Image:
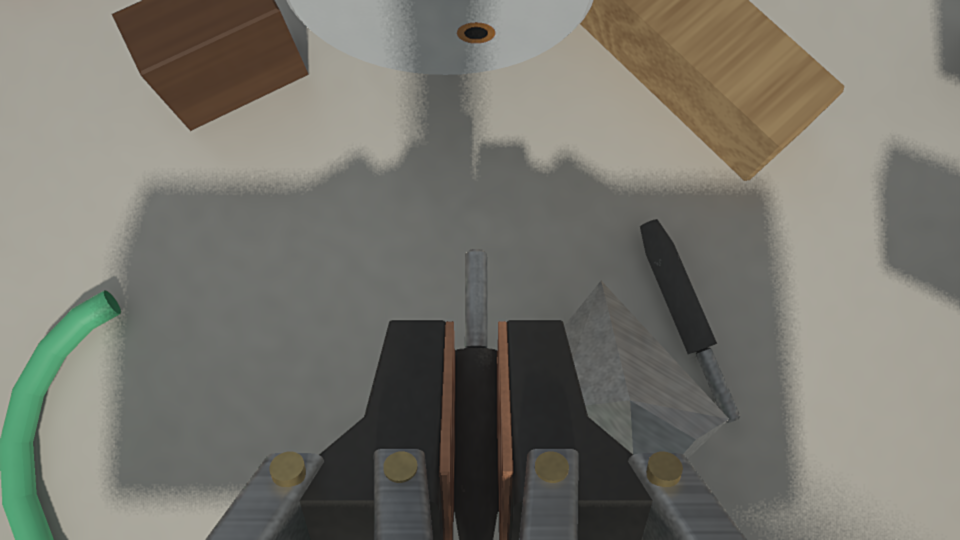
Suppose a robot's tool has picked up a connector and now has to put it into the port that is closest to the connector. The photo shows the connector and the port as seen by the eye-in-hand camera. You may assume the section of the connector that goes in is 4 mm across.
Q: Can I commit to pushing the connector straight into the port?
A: Yes. It's lined up and straight, so slide it straight in.
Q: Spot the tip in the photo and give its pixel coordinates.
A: [476, 250]
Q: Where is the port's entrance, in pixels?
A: [476, 33]
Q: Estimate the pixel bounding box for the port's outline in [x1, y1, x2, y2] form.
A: [464, 26, 488, 39]
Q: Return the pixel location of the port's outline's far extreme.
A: [476, 39]
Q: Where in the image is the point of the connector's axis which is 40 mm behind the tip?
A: [476, 481]
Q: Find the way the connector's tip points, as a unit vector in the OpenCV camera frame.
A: [0.00, -0.97, 0.24]
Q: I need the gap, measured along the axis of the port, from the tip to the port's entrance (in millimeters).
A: 44.2 mm
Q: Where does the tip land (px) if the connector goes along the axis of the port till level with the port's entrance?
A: [476, 32]
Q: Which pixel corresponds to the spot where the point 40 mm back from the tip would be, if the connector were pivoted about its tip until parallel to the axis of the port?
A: [476, 481]
